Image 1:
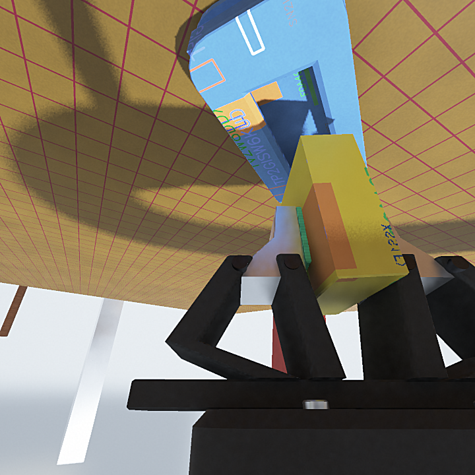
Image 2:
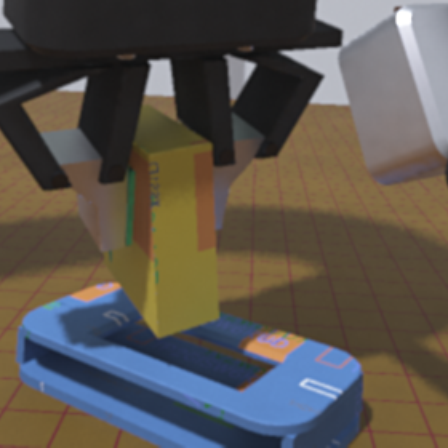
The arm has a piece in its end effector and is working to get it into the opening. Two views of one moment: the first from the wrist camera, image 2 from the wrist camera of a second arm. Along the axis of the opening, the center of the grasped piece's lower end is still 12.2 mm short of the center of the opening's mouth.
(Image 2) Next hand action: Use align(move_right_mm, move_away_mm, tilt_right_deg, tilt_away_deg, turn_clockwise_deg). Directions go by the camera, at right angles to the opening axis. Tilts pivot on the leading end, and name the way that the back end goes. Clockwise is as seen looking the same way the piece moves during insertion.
align(9.5, -8.4, 6, 8, -29)
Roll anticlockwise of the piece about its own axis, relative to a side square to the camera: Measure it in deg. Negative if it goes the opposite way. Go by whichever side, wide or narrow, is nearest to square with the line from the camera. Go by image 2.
20
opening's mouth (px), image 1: (301, 137)
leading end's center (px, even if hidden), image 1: (308, 181)
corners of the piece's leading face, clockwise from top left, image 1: (301, 135), (350, 133), (312, 211), (279, 213)
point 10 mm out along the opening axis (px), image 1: (301, 157)
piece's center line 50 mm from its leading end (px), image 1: (337, 298)
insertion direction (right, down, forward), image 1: [0.08, -0.91, 0.40]
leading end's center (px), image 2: (157, 290)
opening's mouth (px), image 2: (186, 344)
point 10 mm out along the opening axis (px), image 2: (188, 309)
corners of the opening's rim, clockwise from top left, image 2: (95, 332), (142, 310), (282, 357), (241, 387)
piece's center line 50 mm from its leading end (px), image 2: (149, 128)
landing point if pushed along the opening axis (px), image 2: (154, 331)
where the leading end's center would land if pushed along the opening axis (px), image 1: (307, 158)
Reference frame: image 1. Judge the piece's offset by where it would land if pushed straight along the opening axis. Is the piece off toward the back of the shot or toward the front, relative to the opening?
Toward the back
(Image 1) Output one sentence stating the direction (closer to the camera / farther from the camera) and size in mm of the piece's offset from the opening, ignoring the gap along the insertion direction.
The piece is 12.5 mm farther from the camera.
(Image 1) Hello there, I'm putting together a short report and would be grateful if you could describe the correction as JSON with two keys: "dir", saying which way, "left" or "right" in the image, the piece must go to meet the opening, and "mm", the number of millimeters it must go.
{"dir": "left", "mm": 2.2}
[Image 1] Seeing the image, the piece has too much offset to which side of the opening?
The right
